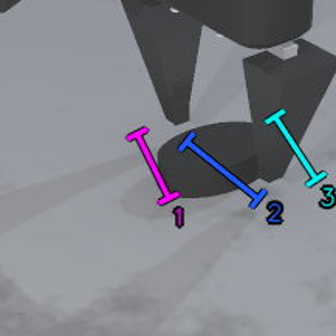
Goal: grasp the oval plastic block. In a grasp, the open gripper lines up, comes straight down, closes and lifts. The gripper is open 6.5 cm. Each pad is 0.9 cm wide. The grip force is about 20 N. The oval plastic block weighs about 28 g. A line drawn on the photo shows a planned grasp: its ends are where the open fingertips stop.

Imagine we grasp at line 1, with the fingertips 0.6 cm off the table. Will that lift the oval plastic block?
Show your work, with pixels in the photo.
Open fingertips: (137, 134) and (168, 198)
Way in: clear.
The fingers overlap it by 0.9 cm from their tips.
They only catch its edge, so the first finger pushes it aside.
Answer: No
